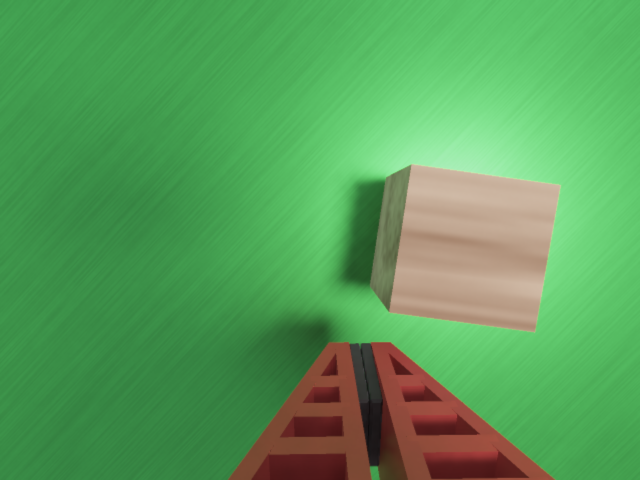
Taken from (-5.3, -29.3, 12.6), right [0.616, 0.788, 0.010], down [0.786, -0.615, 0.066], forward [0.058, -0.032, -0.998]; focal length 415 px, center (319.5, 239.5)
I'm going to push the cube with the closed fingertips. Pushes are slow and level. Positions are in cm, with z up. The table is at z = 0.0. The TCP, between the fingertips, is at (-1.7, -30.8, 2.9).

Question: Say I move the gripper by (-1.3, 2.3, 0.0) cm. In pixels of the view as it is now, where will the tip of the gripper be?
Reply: (401, 270)

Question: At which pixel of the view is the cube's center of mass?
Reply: (450, 243)

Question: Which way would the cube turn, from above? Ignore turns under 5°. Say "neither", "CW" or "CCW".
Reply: CW
